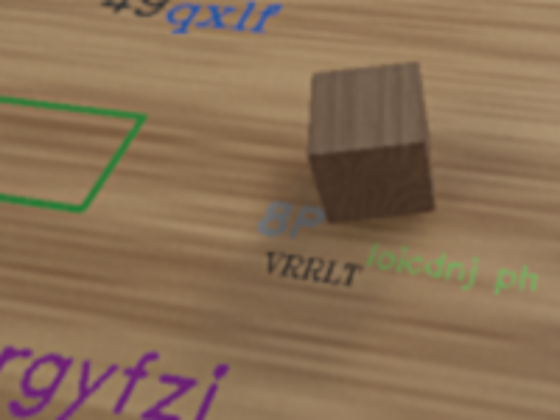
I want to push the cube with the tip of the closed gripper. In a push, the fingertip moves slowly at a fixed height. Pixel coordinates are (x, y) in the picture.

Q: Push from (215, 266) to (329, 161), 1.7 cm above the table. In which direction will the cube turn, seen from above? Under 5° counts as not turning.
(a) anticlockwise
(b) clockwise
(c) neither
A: c
